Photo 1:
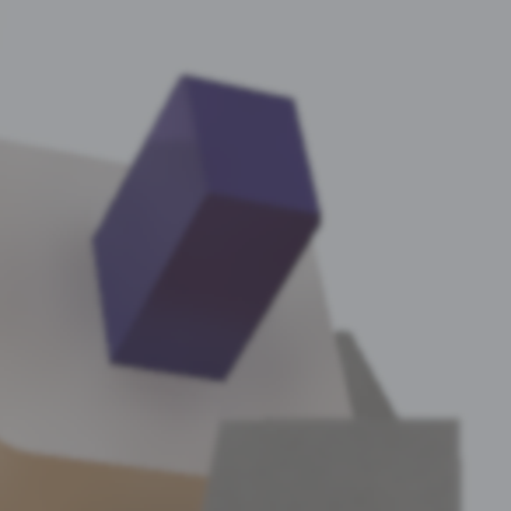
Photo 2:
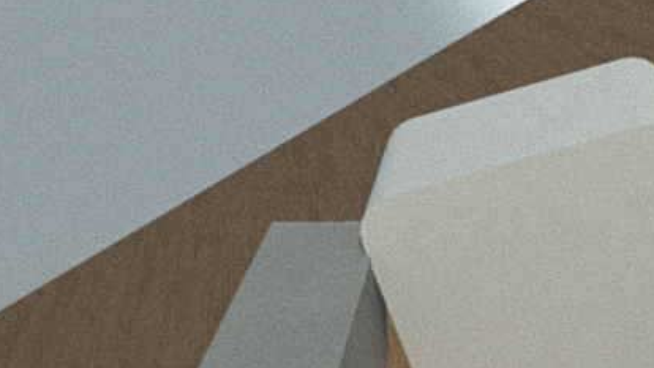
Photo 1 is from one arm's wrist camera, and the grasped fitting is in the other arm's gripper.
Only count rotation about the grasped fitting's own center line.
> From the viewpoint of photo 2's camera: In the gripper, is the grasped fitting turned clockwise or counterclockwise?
Counterclockwise
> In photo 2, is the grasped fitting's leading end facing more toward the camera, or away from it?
Away
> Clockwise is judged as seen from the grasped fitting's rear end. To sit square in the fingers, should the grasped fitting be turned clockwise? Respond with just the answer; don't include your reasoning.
Yes
